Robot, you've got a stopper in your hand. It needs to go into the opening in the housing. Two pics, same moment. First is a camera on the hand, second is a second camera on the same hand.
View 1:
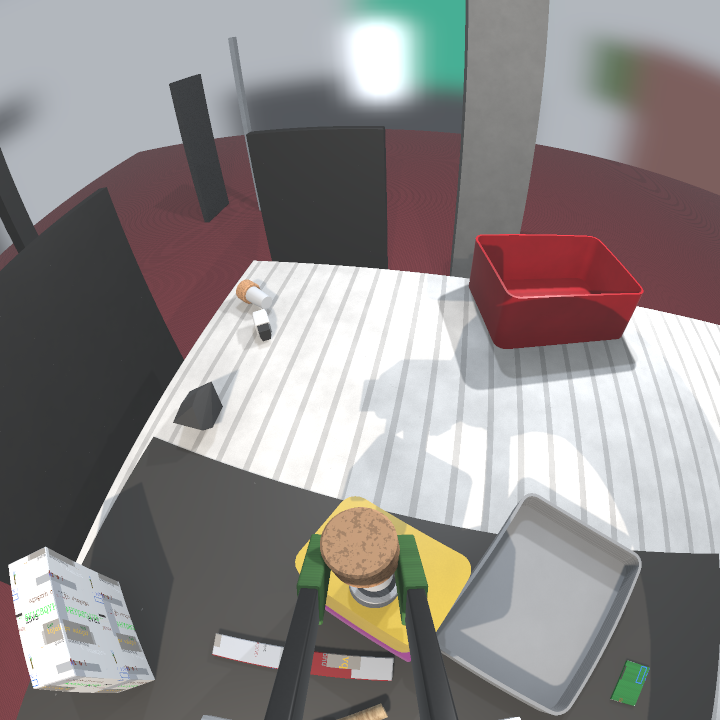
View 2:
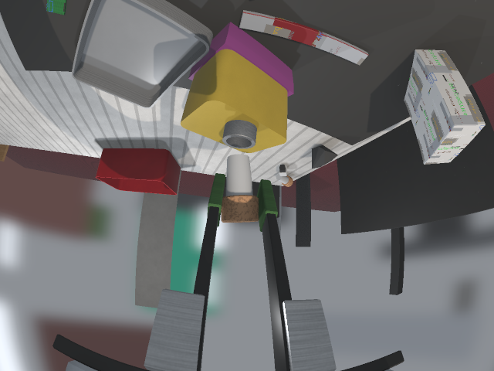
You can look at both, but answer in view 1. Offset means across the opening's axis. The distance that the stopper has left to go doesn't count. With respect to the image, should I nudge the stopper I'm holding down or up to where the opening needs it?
up

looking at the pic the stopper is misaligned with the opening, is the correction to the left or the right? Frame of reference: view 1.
to the right

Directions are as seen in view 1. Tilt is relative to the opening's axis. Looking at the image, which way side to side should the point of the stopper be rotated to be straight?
Left

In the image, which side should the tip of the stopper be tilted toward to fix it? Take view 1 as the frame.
Left
